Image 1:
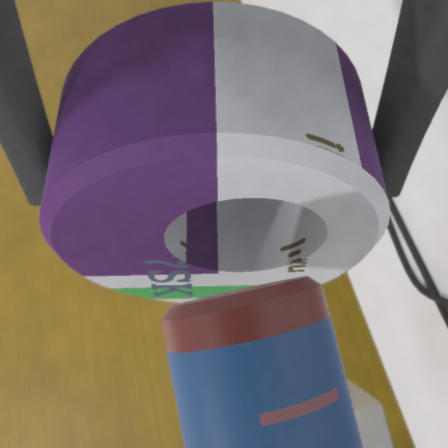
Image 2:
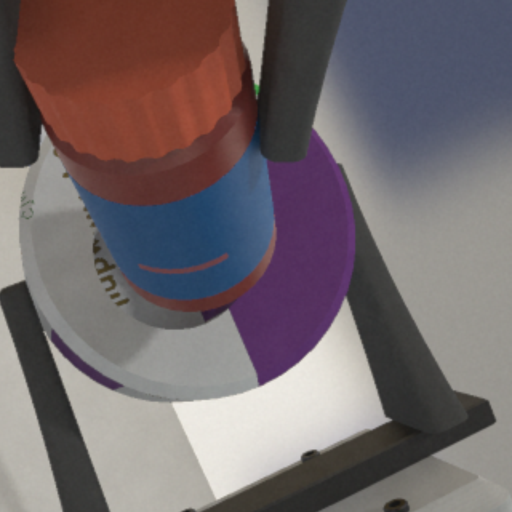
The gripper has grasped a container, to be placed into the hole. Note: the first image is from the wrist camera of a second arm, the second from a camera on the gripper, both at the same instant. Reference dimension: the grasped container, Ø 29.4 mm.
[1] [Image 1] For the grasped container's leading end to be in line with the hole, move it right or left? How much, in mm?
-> right, 1.8 mm
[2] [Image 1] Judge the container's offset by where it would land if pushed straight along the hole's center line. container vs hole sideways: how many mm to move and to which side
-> 1.8 mm, right
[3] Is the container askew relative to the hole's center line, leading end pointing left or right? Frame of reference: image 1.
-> left
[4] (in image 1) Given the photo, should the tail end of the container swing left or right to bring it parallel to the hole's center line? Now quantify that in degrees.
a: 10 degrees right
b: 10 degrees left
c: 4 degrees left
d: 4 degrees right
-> b
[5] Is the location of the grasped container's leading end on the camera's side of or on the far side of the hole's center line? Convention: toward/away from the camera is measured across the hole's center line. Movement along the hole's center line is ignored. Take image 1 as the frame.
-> camera's side
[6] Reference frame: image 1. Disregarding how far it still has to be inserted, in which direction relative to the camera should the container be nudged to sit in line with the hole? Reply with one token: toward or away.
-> away
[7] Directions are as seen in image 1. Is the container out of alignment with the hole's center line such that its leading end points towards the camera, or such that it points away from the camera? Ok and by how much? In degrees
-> towards, 22 degrees
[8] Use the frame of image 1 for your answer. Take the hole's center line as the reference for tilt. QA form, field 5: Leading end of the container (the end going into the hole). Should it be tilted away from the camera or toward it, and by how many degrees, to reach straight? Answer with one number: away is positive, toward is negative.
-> 22°
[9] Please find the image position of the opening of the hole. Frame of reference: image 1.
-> (245, 239)
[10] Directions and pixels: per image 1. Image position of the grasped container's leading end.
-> (238, 290)
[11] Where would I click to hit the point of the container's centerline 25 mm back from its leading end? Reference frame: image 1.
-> (270, 435)
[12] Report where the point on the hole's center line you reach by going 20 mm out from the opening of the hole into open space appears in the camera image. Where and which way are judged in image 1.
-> (251, 343)
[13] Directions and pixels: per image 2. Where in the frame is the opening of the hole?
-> (173, 247)
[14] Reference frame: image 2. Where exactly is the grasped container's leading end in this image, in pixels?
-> (195, 240)
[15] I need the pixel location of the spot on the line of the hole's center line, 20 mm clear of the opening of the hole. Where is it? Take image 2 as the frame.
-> (191, 224)
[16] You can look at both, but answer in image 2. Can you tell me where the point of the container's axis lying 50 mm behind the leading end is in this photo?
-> (138, 67)
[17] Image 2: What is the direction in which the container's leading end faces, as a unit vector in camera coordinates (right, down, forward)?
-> [0.19, 0.54, 0.82]
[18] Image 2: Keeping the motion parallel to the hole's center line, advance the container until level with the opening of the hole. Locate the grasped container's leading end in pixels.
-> (185, 252)
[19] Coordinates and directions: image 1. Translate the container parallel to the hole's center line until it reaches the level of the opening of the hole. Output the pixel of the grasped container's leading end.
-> (236, 236)
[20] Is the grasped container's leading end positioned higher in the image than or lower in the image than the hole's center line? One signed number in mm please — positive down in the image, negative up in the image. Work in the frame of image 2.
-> +0.8
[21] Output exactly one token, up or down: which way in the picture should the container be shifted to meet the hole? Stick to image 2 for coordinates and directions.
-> up
